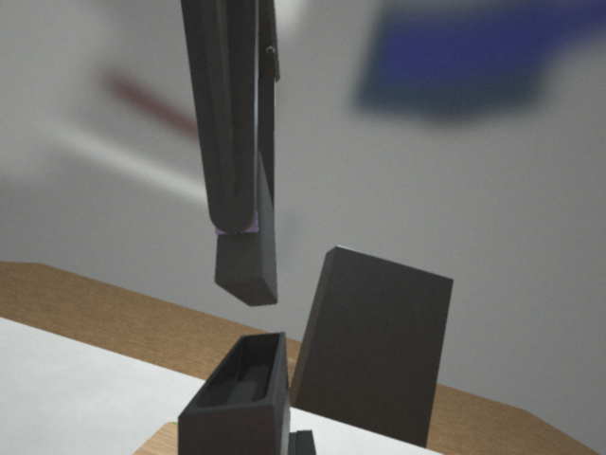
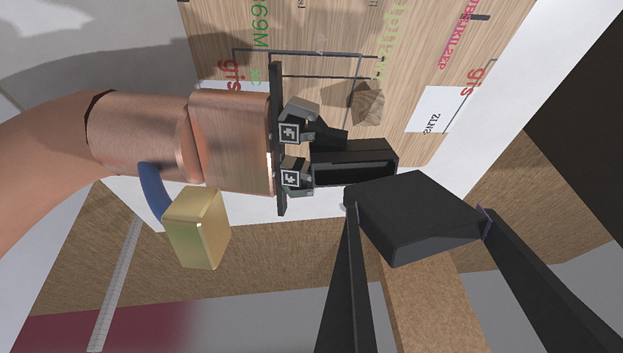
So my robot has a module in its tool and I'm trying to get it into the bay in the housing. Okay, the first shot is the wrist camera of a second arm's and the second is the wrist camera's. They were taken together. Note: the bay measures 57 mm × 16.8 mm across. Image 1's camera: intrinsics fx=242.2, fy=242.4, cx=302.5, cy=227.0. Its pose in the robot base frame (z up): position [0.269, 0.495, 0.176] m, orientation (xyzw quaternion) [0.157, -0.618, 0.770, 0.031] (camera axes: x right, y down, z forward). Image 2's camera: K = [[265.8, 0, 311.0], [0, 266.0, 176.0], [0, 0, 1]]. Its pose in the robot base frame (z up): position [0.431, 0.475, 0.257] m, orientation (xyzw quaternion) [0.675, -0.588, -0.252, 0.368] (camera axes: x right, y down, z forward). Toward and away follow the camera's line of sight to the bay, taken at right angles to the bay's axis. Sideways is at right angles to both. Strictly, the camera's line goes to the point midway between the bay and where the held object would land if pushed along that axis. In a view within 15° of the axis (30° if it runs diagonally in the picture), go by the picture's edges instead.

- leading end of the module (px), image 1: [253, 296]
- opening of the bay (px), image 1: [251, 357]
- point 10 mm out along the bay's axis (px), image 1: [250, 327]
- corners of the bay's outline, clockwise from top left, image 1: [244, 336], [280, 332], [265, 401], [190, 408]
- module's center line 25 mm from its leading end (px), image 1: [253, 240]
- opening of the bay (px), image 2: [354, 173]
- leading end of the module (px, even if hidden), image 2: [381, 186]
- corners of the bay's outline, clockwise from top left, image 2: [314, 165], [396, 161], [393, 181], [314, 185]
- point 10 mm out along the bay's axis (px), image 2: [357, 181]
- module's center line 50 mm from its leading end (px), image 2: [437, 238]
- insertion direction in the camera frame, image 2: [-0.06, -0.53, 0.85]
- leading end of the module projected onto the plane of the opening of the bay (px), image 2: [374, 171]
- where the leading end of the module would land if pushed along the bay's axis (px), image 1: [255, 344]
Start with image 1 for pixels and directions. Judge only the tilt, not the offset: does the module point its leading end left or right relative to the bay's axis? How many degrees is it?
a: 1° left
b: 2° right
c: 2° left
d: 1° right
c
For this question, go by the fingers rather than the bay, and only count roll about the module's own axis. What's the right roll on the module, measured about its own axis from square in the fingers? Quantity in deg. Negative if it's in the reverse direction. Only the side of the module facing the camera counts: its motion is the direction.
0
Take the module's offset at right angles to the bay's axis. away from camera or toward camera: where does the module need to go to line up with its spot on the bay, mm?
toward camera, 13.7 mm
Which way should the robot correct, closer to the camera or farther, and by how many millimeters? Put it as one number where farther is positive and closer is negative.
-13.7 mm
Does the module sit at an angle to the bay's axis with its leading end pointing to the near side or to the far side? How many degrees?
near side, 16°
